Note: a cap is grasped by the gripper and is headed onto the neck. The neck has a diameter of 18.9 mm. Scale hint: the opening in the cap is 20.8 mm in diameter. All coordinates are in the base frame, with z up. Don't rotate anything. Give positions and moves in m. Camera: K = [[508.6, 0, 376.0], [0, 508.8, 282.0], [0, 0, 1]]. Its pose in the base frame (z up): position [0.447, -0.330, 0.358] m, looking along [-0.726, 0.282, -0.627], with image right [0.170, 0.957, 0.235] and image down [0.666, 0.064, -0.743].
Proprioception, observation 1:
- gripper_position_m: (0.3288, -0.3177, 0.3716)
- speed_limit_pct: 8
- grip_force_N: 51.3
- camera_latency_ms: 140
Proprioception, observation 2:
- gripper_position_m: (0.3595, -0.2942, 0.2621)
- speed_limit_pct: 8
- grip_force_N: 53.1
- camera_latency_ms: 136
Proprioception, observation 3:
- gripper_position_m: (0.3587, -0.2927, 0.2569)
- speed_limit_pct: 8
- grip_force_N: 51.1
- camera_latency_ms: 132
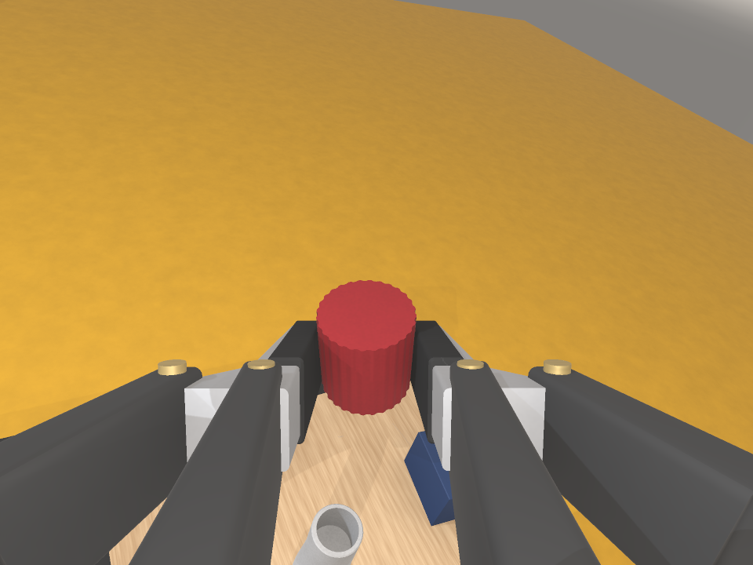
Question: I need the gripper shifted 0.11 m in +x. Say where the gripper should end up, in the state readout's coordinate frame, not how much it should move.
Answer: (0.4687, -0.2927, 0.2569)
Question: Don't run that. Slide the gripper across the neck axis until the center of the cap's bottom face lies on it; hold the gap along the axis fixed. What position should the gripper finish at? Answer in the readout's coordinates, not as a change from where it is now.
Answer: (0.3681, -0.2875, 0.2569)
